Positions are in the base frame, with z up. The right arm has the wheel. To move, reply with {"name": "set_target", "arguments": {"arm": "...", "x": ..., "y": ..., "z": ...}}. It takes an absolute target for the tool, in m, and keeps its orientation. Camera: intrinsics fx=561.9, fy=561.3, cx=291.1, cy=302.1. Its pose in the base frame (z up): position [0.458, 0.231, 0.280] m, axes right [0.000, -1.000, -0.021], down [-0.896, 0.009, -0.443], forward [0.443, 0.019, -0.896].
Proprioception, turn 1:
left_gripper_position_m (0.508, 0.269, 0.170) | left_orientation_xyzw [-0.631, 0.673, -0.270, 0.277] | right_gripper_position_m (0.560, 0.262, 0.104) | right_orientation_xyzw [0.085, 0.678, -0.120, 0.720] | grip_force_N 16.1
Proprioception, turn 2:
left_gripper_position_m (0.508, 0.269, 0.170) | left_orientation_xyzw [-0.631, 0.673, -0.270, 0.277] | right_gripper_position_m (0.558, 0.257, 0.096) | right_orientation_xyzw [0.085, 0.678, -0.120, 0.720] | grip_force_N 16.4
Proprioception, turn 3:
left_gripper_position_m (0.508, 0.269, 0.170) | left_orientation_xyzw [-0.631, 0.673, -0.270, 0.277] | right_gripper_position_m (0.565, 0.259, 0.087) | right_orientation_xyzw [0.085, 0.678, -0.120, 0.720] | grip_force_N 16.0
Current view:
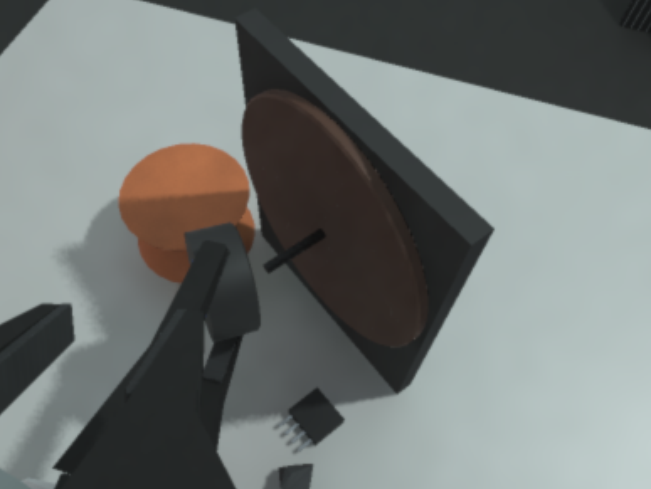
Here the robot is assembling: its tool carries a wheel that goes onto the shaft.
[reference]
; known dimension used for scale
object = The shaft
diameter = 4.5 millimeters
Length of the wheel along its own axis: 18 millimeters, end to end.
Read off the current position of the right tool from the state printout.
(0.565, 0.259, 0.087)
